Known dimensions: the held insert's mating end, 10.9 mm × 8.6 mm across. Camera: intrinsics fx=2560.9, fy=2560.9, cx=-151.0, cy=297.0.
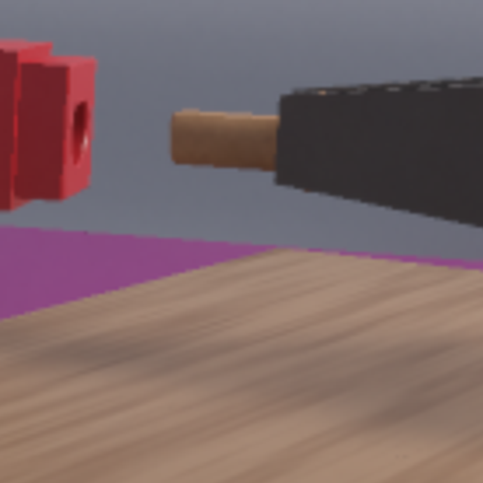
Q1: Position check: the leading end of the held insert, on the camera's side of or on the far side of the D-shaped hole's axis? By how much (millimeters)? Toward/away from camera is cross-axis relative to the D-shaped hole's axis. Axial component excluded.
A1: Hard to tell from this view: somewhere between 9.0 mm to the camera's side and 4.0 mm to the far side. I'd look again from closer, or from another side.
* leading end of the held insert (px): [176, 130]
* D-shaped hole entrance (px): [80, 128]
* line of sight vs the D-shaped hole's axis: 78.9°
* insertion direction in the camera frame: [-0.96, -0.08, 0.28]
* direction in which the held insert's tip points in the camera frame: [-0.94, -0.09, 0.34]
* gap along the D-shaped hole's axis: 15.7 mm
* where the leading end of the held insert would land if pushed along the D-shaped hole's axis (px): [80, 124]
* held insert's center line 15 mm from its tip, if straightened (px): [269, 136]
